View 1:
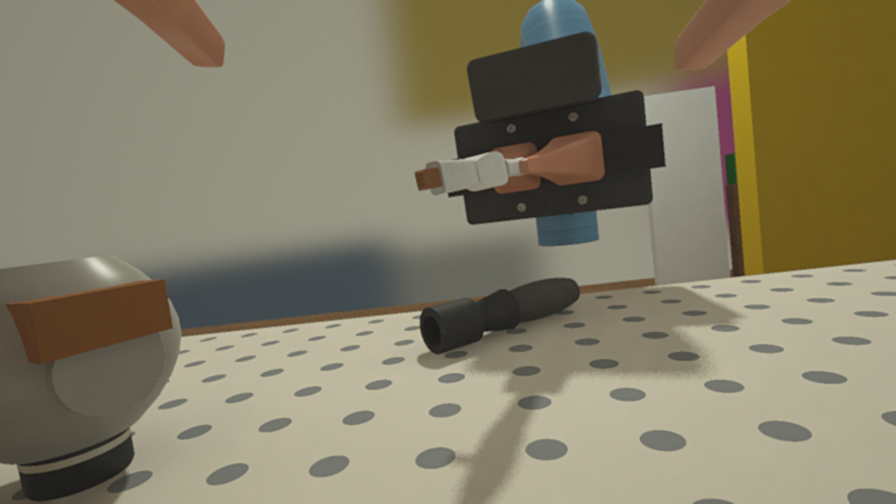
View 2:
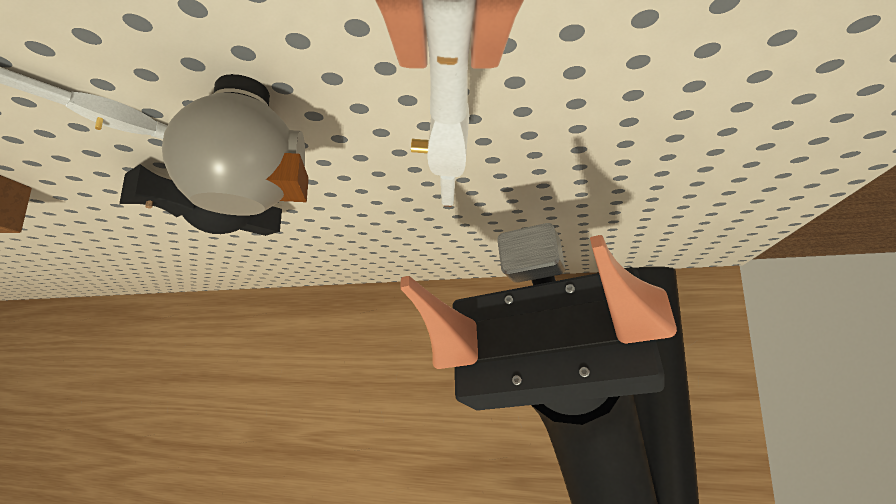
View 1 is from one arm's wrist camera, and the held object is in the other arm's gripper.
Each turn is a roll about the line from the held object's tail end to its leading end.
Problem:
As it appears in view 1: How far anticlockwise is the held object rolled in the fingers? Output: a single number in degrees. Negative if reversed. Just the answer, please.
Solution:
4
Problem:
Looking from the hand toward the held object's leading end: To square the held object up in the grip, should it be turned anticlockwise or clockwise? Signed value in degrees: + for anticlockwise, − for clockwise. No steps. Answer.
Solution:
4
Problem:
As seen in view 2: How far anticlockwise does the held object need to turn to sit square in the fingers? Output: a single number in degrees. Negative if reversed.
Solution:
4
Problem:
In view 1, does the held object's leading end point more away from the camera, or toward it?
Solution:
toward
